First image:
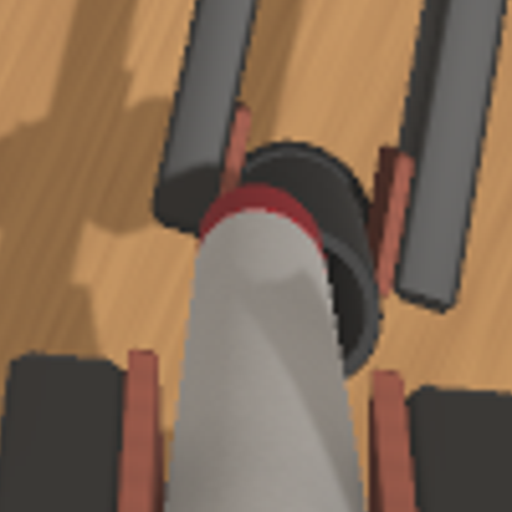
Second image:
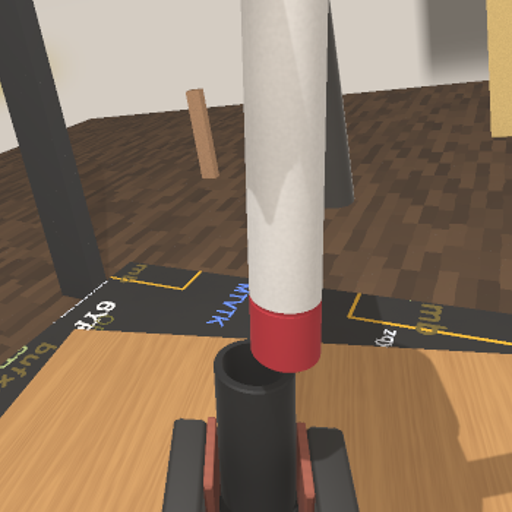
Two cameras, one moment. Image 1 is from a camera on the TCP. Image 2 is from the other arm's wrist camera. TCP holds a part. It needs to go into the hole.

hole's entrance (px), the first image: [302, 306]
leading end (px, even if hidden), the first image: [260, 248]
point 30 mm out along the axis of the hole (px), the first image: [311, 404]
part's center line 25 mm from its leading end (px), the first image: [261, 313]
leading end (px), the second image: [285, 352]
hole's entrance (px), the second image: [253, 363]
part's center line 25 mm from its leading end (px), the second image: [284, 235]
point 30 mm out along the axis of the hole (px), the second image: [249, 233]
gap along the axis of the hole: 7.8 mm
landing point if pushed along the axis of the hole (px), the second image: [285, 386]
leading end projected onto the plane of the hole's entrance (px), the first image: [259, 229]
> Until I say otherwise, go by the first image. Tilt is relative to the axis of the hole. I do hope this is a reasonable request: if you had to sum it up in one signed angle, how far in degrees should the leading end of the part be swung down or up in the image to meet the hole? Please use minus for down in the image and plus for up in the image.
+2°
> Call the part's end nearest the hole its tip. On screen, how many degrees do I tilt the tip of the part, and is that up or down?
2°, up
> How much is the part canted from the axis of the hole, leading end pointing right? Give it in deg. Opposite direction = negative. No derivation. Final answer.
0
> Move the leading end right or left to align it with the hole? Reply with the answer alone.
right
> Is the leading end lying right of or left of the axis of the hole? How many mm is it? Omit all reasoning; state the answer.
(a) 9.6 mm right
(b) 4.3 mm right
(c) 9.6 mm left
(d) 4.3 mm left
d
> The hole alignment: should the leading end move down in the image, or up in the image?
down
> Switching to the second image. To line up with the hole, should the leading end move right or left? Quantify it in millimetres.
6.3 mm left
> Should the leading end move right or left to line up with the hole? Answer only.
left
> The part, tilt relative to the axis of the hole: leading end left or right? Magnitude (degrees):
0 degrees
